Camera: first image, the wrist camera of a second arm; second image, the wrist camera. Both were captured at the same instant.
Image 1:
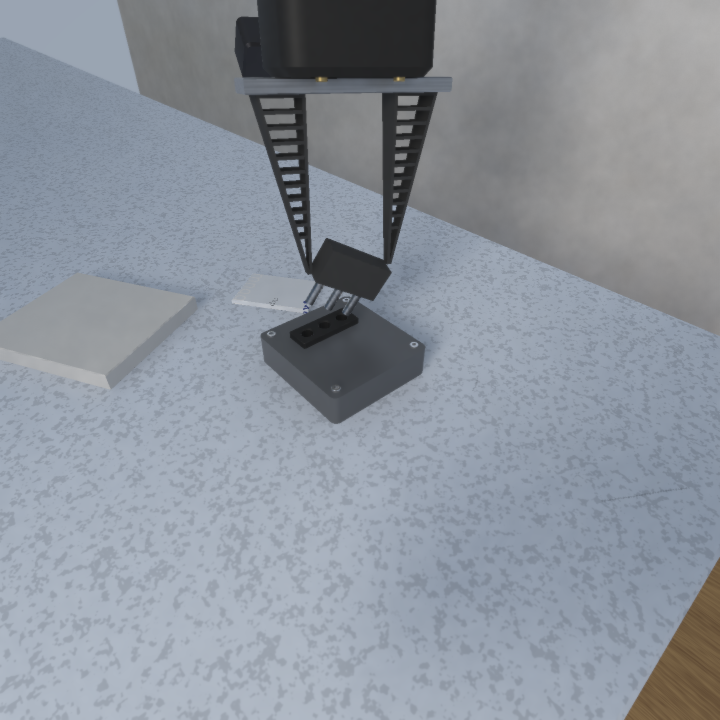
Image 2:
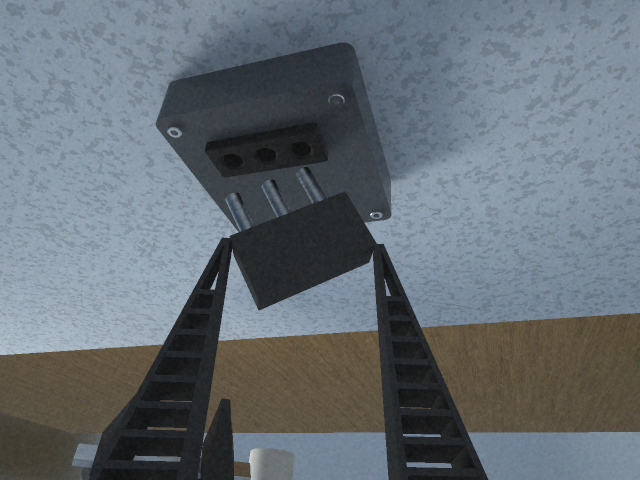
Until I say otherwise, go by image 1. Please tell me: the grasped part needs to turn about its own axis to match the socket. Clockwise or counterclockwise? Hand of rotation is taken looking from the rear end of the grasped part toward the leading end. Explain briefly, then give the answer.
Across its leading end, its midline runs from x=305, y=301 to x=348, y=314
Matched to the socket, that would run from x=309, y=307 to x=345, y=308
So it's rolled about 20° clockwise
Final answer: Counterclockwise

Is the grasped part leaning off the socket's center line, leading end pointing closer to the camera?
Yes

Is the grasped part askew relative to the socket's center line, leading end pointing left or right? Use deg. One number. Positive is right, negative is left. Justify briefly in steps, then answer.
Leading end at x=327, y=307
30 mm back along its center line: x=355, y=263
If it were straight, that would be at x=325, y=258
The difference has a component of 29.4 px right
At about 1.95 px/mm, that's 29.4 / 1.95 = 15.1 mm
Its rear end leans asin(15.1 / 30) = 30° that way, so its leading end points left
Final answer: -30

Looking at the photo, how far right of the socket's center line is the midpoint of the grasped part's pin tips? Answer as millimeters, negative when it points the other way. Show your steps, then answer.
Leading end at x=327, y=307, socket at x=324, y=324
Gap along the axis ≈ 10.9 mm
Pushed straight in, it lands at x=328, y=324
Its miss has a component of 3.9 px right
Scale that way ≈ 1.79 px/mm
Offset = 3.9 / 1.79 = 2.2 mm
Final answer: 2.2
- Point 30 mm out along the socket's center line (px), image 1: x=322, y=277
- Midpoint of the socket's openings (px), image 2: x=266, y=156
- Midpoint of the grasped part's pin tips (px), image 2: x=268, y=184
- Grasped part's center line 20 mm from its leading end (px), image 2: x=295, y=235
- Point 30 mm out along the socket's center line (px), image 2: x=253, y=233
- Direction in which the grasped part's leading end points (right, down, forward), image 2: [-0.44, -0.81, 0.39]
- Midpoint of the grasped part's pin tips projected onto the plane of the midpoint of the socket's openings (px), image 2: x=272, y=158
